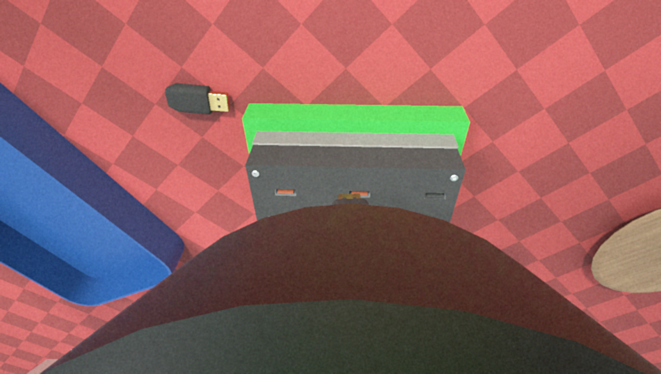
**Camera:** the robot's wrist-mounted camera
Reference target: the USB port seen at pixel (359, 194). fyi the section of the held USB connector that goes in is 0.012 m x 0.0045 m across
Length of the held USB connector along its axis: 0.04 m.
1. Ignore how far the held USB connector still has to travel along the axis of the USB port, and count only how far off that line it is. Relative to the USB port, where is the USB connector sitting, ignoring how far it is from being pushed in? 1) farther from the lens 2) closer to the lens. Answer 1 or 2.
2

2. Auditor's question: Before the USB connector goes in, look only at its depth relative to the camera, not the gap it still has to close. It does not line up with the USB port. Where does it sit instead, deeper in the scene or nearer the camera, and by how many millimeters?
Nearer the camera, 13.9 mm

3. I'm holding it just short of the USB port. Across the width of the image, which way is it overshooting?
To the left.

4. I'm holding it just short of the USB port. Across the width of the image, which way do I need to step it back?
To the right.

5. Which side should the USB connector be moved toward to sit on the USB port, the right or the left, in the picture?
right

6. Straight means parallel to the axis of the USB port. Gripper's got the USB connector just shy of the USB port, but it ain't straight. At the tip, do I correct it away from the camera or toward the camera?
Toward

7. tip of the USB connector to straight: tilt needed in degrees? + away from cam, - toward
-17.9°

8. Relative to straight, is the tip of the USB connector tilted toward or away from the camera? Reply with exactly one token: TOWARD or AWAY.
AWAY
